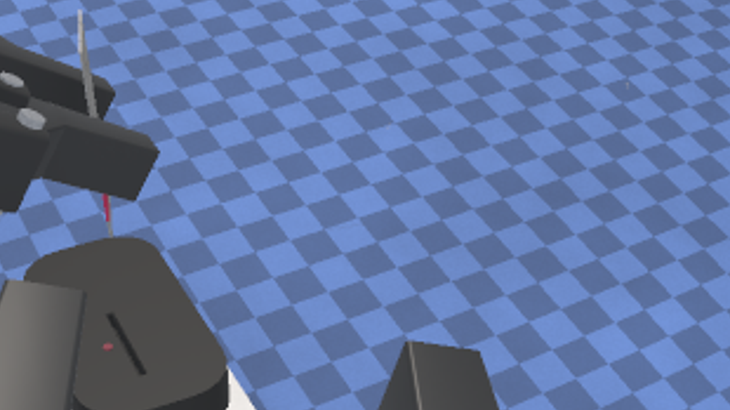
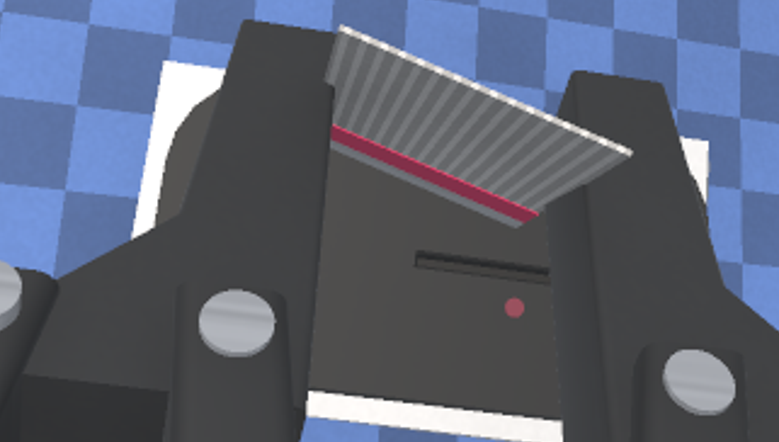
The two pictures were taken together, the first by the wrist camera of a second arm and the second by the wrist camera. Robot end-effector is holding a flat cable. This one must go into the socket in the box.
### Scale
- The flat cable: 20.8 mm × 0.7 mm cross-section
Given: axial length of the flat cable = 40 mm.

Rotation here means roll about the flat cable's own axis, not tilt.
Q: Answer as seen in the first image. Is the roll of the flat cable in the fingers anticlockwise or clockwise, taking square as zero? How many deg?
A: 15.6° clockwise
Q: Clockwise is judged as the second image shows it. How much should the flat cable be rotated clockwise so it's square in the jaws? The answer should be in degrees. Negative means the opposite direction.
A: -15.6
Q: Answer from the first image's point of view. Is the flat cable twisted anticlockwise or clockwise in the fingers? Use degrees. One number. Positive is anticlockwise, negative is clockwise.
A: -15.6
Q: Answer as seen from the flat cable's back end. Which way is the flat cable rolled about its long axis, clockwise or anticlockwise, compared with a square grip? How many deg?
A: 15.6° clockwise
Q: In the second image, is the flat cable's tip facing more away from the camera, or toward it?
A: away
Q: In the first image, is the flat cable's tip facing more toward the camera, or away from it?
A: away
